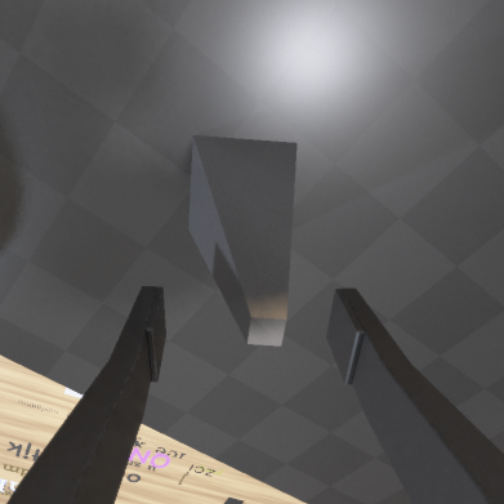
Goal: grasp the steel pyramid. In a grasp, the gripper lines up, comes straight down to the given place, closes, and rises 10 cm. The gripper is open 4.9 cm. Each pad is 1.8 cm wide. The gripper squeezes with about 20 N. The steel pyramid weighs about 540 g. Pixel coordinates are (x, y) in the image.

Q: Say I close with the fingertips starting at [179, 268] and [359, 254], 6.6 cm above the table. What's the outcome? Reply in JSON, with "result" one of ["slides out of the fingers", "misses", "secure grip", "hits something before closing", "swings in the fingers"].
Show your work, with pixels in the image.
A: Way in: clear.
The fingers overlap it by 2.5 cm from their tips.
Width at the pads: 1.9 cm
Once gripped, the pads press on it about 10° from head-on.
Weight: about 540 g
Center of mass: [244, 212], 0.1 cm horizontally from the middle of where it's gripped
The pads can hold that.
Answer: {"result": "secure grip"}
